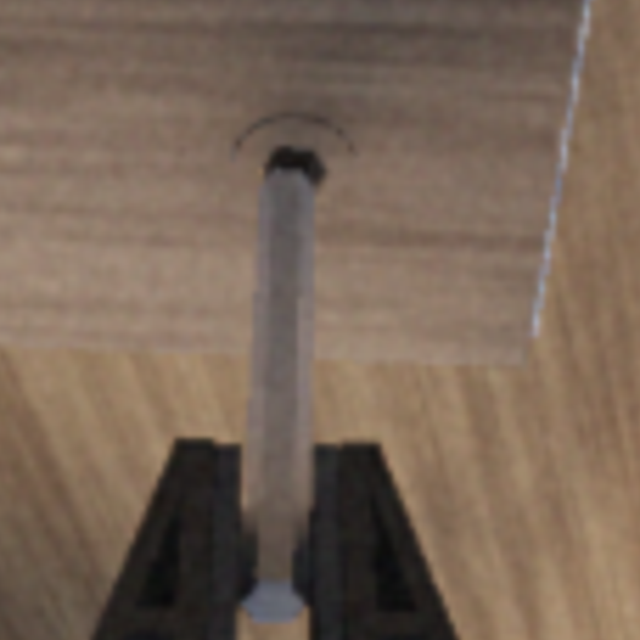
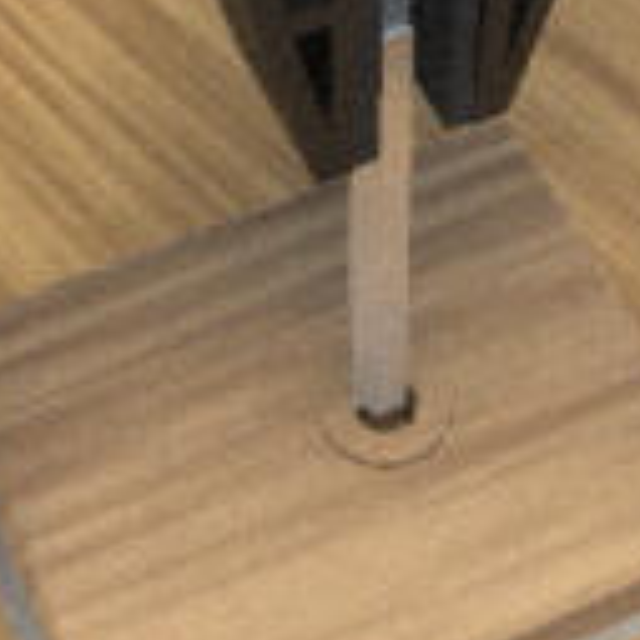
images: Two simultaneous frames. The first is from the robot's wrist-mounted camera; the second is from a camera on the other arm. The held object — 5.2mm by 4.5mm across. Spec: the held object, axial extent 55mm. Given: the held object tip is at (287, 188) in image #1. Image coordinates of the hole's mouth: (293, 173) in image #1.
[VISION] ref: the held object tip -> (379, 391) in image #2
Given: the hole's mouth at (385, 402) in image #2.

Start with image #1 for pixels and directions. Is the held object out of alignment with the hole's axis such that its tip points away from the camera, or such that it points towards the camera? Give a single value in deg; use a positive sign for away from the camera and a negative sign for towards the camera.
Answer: 0
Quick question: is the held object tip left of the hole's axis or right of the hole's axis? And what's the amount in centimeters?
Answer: left, 0.06 cm
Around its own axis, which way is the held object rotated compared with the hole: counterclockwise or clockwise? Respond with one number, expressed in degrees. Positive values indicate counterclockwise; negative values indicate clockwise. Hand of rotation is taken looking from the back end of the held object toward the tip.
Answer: 1
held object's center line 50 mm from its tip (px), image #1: (275, 560)
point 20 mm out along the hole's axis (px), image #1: (292, 298)
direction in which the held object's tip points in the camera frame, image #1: [0.00, -0.66, 0.75]
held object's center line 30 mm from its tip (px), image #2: (380, 206)
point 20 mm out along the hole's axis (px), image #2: (387, 284)
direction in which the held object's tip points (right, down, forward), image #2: [-0.02, 0.63, 0.78]
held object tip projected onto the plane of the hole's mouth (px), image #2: (379, 405)
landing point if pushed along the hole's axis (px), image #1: (287, 174)
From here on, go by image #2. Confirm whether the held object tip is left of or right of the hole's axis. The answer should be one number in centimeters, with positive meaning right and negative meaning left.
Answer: -0.05
